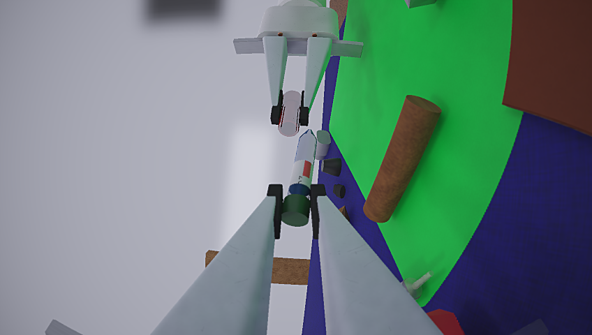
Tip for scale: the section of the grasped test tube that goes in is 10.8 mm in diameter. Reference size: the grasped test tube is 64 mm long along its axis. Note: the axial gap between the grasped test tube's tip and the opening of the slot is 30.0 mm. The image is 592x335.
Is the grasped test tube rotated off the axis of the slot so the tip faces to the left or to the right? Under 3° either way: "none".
Right
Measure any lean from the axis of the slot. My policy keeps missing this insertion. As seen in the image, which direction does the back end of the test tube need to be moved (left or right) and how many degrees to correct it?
Right, 5 degrees
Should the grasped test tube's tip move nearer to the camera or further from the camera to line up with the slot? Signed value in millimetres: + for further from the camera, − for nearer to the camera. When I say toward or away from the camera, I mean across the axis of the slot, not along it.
21.6
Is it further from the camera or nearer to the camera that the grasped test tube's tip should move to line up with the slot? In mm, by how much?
Further, 21.6 mm
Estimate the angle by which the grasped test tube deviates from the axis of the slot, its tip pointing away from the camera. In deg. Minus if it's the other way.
-2
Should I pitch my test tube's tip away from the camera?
Yes.
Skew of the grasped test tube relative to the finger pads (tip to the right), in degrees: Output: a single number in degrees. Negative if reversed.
8
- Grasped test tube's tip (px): [309, 130]
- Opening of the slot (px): [288, 128]
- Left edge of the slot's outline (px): [280, 128]
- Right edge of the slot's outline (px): [296, 129]
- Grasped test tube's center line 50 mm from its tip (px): [298, 194]
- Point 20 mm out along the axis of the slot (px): [286, 145]
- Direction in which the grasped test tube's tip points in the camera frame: [0.14, -0.72, 0.68]
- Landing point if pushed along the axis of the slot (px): [310, 106]
